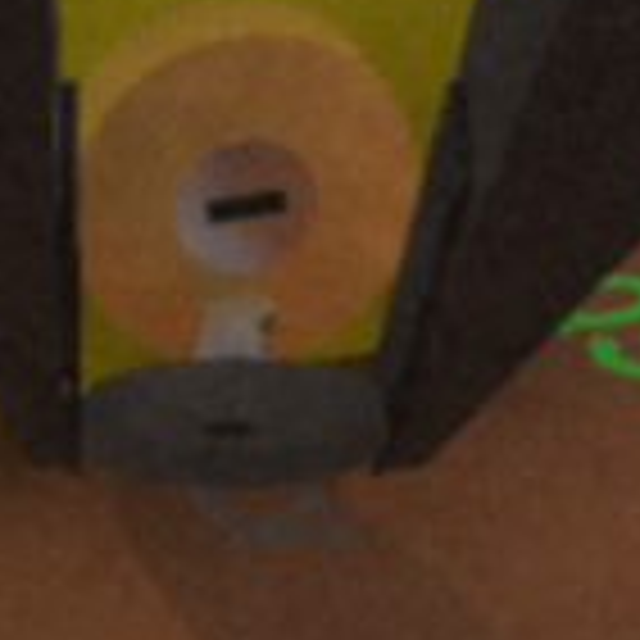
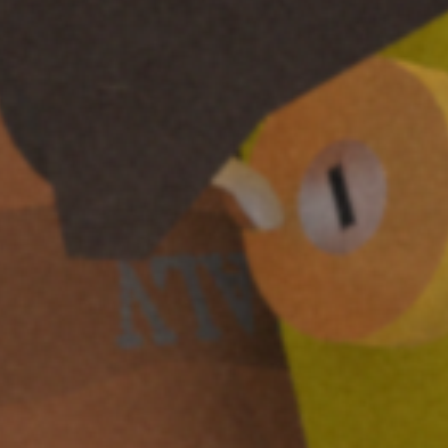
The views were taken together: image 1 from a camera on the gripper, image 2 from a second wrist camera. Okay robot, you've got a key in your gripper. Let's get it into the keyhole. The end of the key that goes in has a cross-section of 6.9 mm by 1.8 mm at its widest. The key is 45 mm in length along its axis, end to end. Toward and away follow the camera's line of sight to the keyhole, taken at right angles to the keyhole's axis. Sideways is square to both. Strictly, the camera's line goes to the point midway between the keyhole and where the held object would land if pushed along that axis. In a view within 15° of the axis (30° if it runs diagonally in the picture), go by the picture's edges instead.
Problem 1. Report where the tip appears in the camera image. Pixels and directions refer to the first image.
(245, 303)
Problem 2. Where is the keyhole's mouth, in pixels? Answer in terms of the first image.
(246, 207)
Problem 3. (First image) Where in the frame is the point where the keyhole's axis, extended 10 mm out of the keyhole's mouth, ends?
(271, 253)
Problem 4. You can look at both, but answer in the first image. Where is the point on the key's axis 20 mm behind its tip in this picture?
(238, 366)
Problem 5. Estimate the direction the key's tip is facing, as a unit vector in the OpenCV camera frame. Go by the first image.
[0.11, -0.35, 0.93]
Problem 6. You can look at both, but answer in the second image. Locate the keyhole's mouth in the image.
(341, 196)
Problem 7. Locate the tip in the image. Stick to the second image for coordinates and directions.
(276, 219)
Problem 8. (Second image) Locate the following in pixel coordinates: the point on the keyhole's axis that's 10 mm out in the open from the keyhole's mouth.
(275, 185)
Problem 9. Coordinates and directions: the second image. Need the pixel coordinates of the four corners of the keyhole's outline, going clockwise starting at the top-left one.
(326, 171), (341, 162), (357, 223), (341, 231)
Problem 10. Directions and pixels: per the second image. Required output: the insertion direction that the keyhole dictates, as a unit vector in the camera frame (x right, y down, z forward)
[0.83, 0.12, 0.54]
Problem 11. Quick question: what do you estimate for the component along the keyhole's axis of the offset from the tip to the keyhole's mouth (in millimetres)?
1.2
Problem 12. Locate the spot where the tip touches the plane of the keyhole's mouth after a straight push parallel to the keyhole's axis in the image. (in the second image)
(284, 220)
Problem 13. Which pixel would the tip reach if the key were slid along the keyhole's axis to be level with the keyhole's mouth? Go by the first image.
(242, 297)
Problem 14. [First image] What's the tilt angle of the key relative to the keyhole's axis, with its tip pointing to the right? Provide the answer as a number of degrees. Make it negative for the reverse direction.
7.5
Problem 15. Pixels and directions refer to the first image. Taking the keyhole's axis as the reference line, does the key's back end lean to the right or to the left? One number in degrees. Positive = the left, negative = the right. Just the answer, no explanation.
7.5
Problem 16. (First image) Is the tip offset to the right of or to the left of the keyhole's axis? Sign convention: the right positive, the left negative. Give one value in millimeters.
-4.0
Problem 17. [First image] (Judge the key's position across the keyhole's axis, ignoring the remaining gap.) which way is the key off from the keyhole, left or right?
left
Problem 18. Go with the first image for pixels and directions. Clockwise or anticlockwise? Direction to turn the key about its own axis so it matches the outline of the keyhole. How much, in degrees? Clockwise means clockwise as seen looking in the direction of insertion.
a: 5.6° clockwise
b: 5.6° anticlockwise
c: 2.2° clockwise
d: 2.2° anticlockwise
b
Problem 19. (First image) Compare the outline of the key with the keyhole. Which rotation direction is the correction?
Counterclockwise
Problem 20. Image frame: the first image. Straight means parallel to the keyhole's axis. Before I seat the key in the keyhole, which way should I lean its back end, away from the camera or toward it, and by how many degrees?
Away from the camera, by 16.3 degrees.
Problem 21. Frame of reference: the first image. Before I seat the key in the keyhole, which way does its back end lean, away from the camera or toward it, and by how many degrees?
Toward the camera, by 16.3 degrees.
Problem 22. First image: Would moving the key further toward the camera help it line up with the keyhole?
Yes
